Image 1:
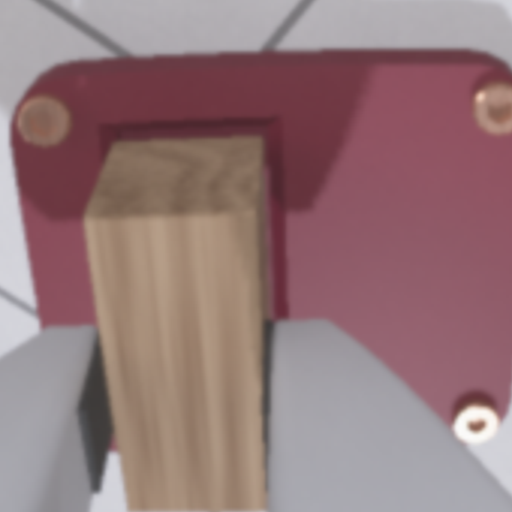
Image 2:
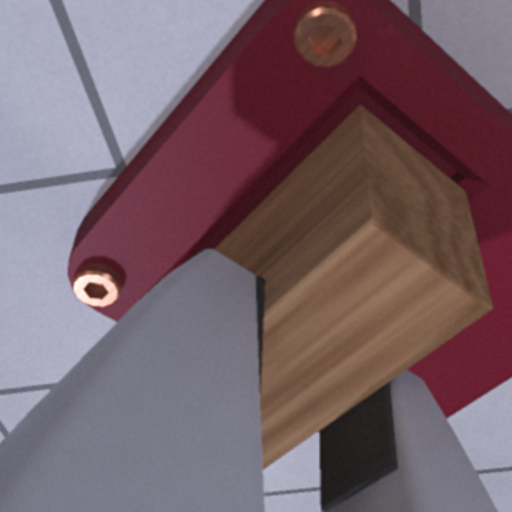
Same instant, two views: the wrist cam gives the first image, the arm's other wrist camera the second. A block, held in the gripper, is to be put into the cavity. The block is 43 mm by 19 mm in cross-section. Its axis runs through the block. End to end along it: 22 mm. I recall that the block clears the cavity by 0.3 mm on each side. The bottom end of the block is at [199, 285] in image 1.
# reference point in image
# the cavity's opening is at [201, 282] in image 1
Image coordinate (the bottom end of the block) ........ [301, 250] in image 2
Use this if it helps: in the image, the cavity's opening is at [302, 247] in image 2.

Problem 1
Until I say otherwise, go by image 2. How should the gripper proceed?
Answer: It's lined up and straight, so slide it straight in.

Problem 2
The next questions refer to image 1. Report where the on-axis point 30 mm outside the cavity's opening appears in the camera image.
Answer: [182, 412]

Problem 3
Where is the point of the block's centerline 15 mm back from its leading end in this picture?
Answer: [189, 345]

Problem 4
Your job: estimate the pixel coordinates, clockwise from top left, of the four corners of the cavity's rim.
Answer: [114, 137], [266, 131], [278, 410], [146, 412]

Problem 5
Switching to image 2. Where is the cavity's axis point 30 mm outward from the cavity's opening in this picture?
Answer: [304, 415]

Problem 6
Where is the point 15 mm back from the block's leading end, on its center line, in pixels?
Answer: [302, 327]

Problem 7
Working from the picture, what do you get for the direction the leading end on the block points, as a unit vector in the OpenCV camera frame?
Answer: [-0.01, -0.74, 0.67]

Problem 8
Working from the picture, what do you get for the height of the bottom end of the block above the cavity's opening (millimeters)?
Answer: 1.1 mm

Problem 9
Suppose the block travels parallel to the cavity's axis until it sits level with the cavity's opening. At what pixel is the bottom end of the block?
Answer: [301, 245]

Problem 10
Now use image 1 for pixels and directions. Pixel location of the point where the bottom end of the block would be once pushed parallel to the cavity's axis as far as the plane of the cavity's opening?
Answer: [199, 281]
